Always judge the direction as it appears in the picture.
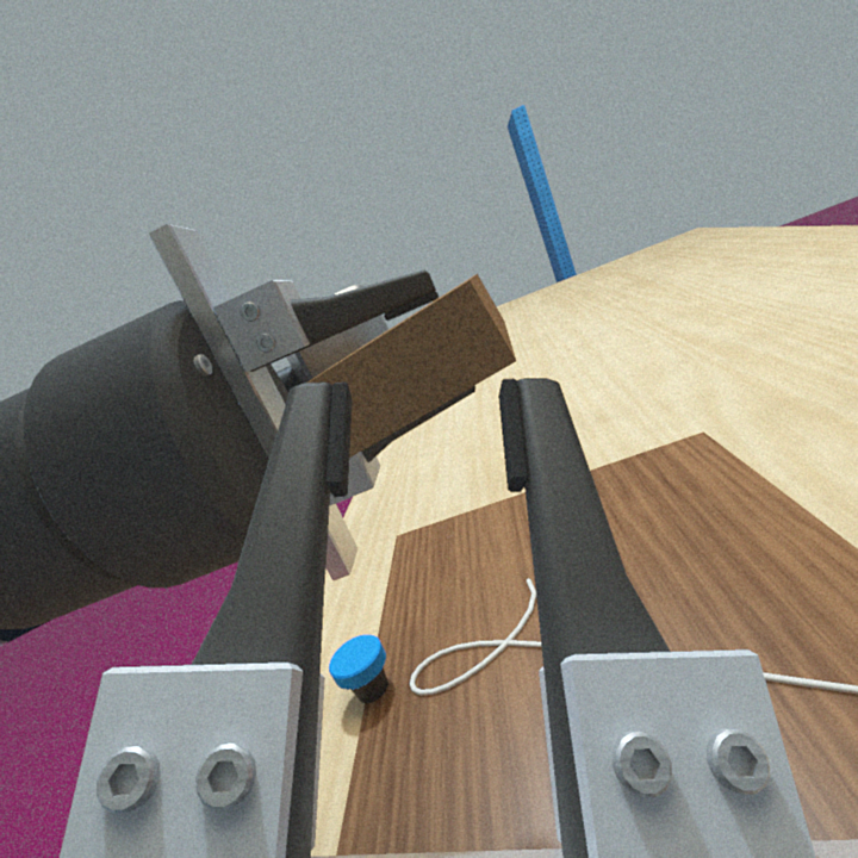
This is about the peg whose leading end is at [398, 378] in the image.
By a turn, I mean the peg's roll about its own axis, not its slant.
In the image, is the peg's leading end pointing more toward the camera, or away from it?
Toward
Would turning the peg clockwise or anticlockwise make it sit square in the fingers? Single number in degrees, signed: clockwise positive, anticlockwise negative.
+9
